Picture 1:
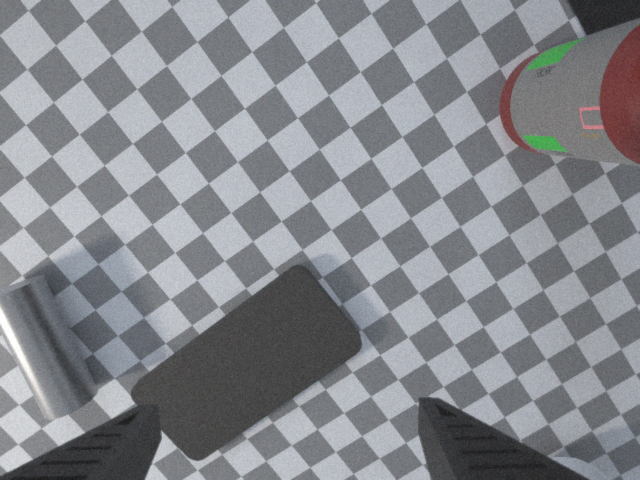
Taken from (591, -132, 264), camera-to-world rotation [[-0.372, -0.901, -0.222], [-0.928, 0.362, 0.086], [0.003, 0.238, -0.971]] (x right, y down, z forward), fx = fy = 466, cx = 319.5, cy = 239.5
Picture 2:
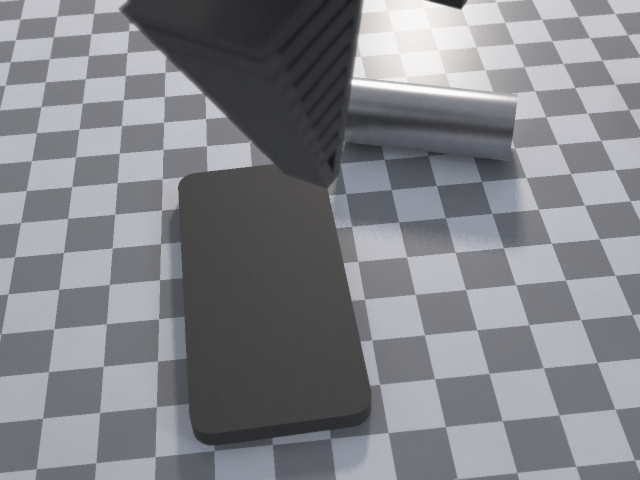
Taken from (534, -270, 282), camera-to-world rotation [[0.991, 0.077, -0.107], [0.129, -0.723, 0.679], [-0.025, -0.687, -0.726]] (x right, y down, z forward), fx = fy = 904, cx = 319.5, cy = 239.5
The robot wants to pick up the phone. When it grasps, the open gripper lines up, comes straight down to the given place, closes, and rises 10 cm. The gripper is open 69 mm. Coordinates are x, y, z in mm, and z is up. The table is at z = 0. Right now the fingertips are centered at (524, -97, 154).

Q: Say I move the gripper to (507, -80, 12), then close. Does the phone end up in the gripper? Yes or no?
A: No

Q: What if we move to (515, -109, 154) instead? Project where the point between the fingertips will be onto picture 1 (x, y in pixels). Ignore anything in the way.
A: (342, 428)

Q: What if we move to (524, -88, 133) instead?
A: (269, 385)

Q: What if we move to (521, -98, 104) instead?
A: (304, 339)

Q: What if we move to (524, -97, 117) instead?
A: (295, 352)
